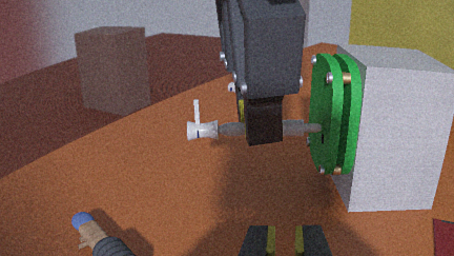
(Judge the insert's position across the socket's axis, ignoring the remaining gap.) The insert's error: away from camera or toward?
Toward the camera.
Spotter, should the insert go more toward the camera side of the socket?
No
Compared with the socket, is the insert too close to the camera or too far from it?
Too close
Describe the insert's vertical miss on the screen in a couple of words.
Too far up
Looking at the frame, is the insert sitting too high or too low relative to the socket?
Too high
